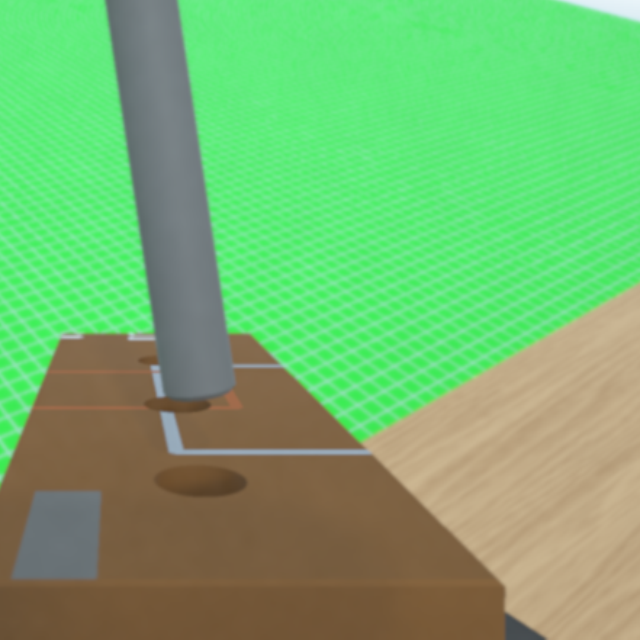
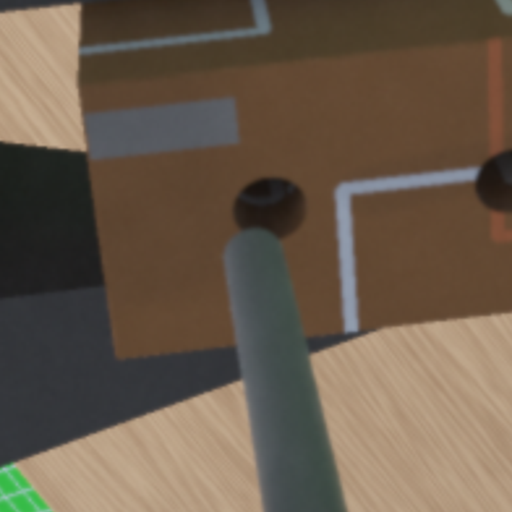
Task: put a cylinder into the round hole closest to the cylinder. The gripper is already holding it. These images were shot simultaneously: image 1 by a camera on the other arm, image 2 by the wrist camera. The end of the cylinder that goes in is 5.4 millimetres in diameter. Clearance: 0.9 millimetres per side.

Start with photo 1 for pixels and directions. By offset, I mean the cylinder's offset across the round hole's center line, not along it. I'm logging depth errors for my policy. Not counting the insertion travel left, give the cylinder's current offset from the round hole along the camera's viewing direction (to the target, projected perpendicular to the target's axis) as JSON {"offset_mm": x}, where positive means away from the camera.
{"offset_mm": -2.3}
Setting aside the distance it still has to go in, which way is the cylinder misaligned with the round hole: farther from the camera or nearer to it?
Nearer
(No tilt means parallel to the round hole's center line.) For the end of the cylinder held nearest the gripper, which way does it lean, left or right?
left
